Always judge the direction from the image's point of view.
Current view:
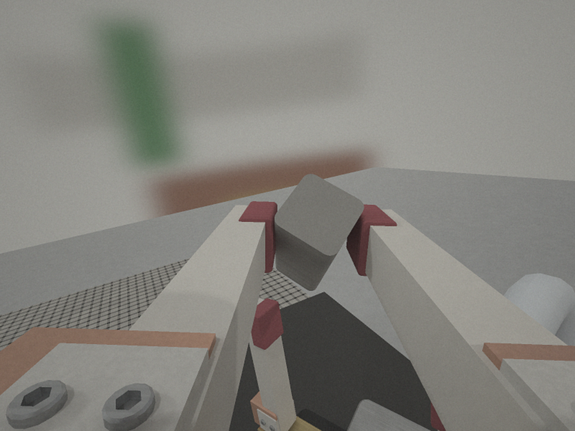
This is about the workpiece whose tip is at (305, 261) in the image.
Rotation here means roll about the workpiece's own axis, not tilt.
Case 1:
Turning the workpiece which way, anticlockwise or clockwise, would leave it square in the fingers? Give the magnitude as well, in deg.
31° anticlockwise
